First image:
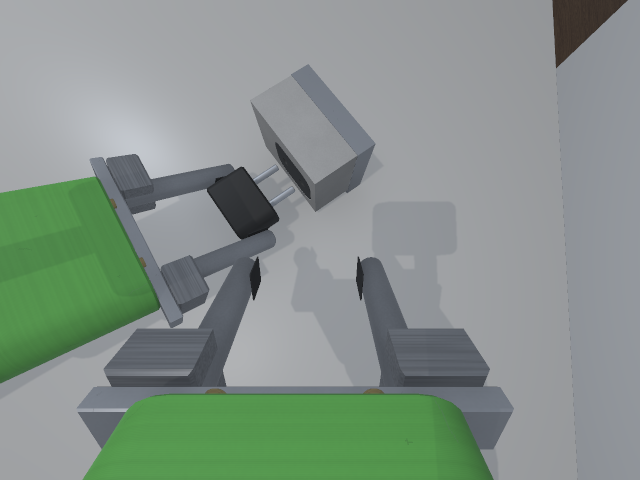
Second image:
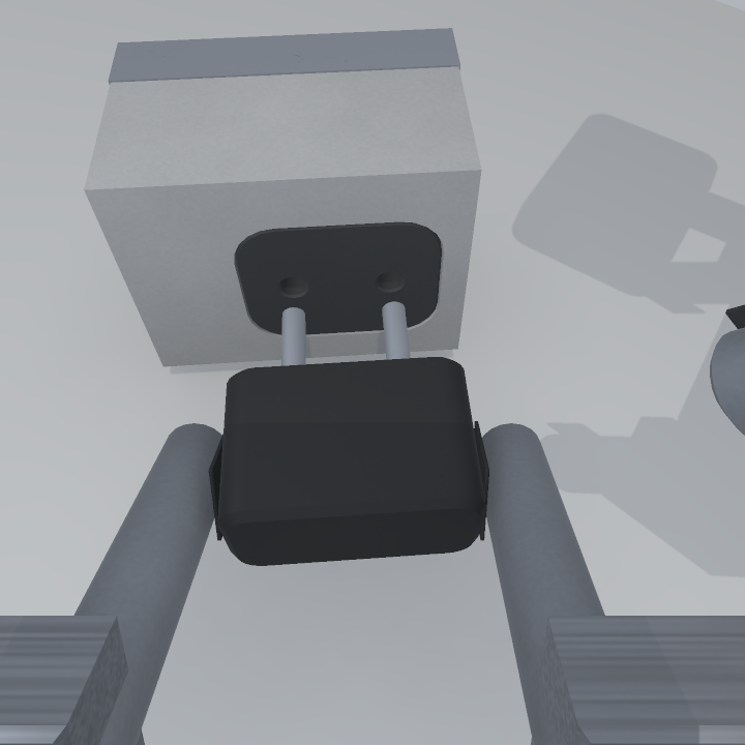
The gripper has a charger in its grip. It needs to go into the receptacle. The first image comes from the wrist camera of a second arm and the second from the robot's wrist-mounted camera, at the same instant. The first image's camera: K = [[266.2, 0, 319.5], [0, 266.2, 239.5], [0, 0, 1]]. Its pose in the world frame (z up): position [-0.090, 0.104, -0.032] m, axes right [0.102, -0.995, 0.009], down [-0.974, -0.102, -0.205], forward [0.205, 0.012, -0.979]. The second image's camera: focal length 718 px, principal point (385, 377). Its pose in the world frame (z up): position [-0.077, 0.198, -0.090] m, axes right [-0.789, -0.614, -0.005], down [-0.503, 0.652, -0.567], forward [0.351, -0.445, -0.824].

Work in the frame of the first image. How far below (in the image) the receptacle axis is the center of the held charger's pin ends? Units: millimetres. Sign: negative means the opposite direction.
0

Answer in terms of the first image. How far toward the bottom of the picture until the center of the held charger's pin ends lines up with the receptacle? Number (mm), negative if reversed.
0
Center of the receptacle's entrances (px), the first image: (293, 172)
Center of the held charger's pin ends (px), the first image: (285, 177)
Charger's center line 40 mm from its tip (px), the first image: (234, 211)
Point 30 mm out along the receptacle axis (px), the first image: (255, 197)
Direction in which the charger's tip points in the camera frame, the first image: [0.81, -0.58, 0.13]
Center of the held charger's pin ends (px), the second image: (343, 310)
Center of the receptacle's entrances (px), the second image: (341, 284)
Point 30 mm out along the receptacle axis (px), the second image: (348, 415)
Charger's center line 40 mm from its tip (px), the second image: (353, 503)
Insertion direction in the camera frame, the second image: [-0.07, -0.82, 0.57]
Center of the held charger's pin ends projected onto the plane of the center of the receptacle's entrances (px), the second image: (342, 285)
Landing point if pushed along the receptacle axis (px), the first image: (293, 172)
